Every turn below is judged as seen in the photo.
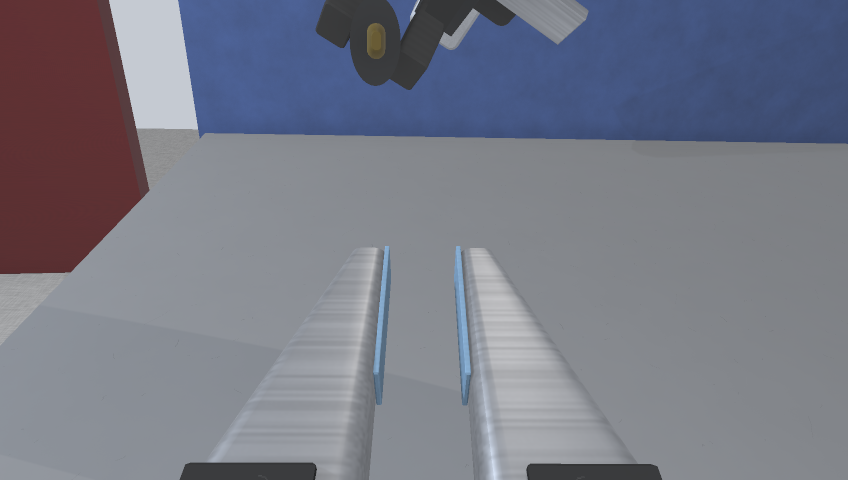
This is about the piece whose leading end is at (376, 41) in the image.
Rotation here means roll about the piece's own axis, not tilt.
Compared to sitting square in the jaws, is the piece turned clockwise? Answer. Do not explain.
no
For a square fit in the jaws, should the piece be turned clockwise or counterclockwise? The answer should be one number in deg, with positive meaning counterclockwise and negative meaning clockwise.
-28.9
